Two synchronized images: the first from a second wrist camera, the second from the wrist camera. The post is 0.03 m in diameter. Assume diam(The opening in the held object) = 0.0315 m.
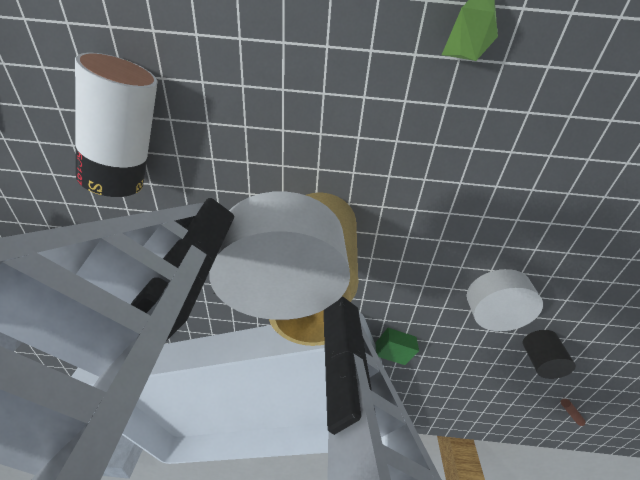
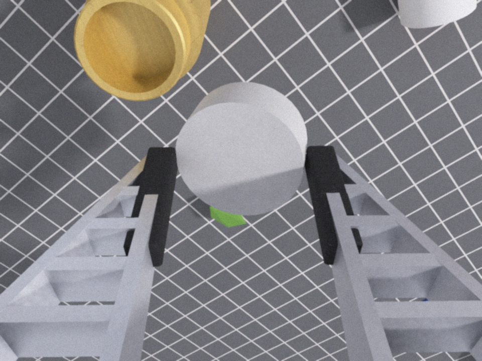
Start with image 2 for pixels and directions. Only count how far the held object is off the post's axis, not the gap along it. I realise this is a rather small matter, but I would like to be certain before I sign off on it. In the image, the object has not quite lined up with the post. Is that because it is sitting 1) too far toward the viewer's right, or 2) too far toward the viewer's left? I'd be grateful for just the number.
1

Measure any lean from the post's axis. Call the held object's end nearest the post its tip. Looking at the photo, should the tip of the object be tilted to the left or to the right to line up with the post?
To the left.

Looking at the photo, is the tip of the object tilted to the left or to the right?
To the right.

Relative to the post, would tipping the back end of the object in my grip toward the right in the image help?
Yes

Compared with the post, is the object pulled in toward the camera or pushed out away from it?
Pushed out

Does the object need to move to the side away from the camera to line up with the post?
No
